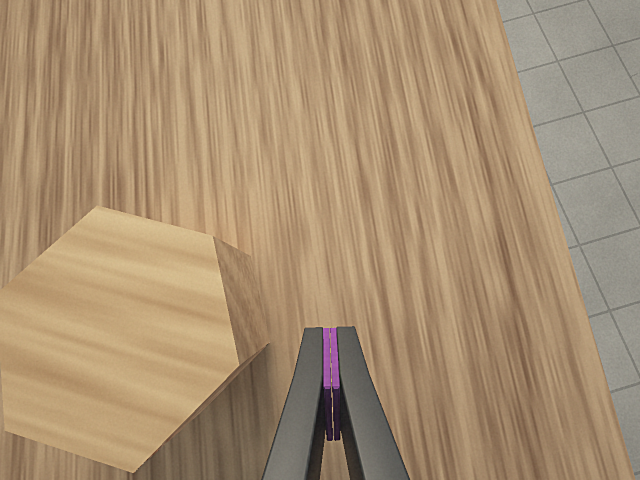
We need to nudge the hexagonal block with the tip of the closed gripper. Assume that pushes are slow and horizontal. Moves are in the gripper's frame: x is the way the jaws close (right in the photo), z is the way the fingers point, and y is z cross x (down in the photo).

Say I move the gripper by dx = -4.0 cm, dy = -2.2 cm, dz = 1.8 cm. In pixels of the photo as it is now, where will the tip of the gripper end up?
(205, 264)

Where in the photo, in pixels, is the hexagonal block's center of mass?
(157, 322)

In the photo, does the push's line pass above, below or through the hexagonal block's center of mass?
Above it

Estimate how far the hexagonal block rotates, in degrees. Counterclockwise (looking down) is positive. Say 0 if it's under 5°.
24

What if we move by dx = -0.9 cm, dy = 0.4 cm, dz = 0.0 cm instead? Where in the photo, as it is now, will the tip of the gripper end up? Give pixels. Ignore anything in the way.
(302, 364)

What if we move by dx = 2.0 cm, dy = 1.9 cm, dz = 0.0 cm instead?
(393, 391)

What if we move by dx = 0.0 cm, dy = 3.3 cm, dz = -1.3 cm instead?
(334, 459)
